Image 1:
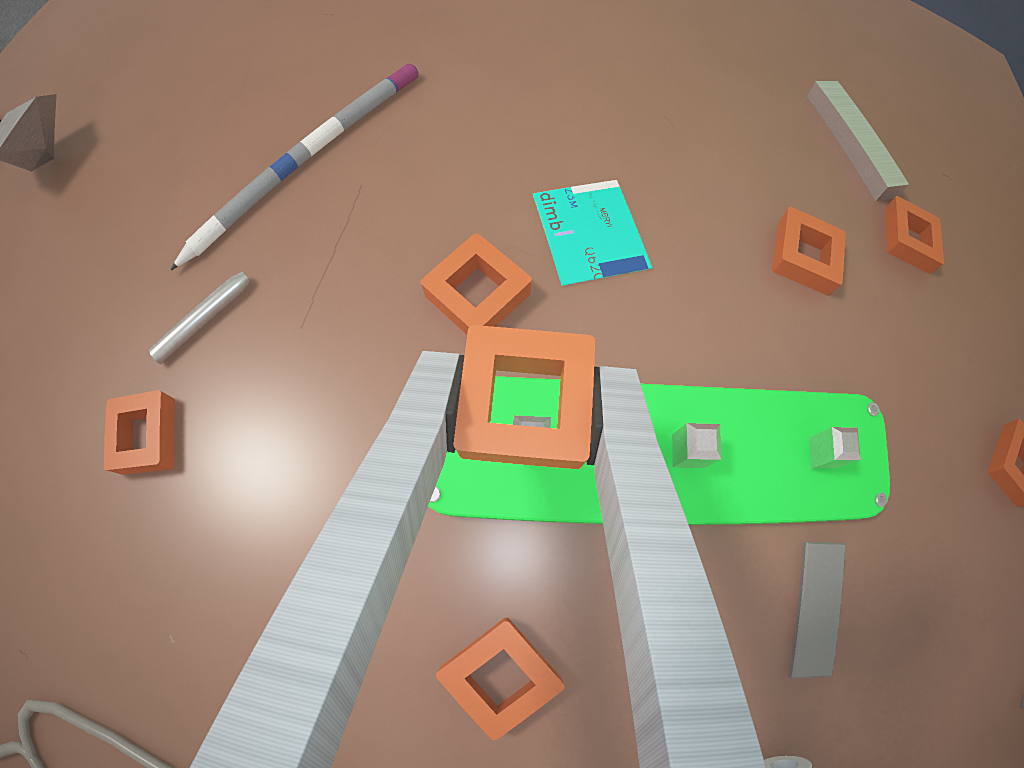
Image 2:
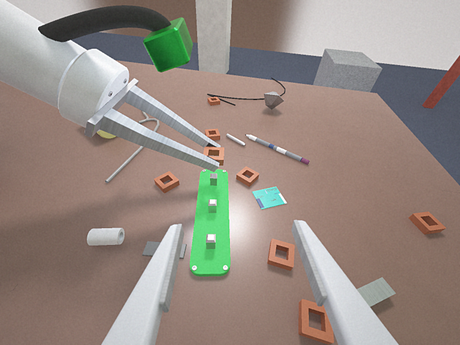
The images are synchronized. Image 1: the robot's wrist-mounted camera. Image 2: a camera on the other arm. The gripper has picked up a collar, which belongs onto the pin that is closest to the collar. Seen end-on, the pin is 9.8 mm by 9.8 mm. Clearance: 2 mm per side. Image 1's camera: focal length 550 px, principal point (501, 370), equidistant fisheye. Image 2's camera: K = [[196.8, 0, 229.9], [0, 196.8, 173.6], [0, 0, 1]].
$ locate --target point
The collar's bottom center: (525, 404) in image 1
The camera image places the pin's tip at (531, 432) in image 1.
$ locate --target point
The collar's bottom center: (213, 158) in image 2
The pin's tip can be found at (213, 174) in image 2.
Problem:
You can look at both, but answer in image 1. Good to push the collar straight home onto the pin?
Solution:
No. Roll the collar 2.1° counterclockwise, as seen from its top. Shift the collar 2 mm right. Then slide it straight on.
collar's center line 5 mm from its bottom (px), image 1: (526, 397)
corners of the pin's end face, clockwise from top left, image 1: (520, 421), (543, 422), (542, 444), (519, 443)
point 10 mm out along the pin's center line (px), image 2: (213, 169)
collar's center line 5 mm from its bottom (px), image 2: (213, 155)
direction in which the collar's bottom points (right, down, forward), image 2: [-0.06, 0.73, 0.69]
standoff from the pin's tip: 26 mm
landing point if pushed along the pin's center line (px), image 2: (213, 173)
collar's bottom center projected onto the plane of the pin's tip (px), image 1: (523, 431)
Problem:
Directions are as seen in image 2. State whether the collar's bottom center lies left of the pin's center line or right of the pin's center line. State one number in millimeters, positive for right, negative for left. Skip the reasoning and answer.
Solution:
0
